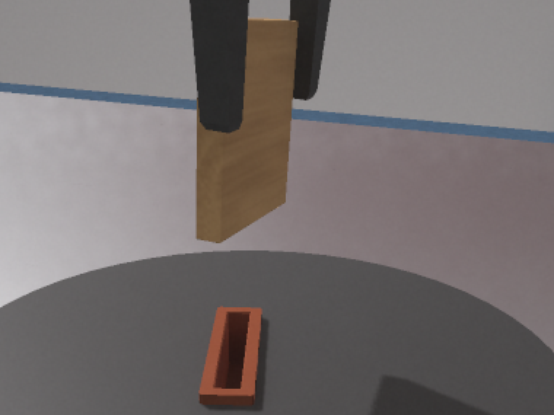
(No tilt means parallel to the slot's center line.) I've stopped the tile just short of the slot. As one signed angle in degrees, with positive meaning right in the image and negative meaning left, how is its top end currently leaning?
3°
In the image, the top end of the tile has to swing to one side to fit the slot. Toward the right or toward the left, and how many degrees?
Toward the left, 3°
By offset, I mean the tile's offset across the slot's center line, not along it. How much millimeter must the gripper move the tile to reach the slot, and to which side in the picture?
3 mm to the left
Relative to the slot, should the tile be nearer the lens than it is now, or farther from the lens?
Nearer
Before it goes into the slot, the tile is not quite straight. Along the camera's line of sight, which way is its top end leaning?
Away from the camera
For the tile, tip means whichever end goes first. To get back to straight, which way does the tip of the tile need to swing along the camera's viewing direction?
Away from the camera
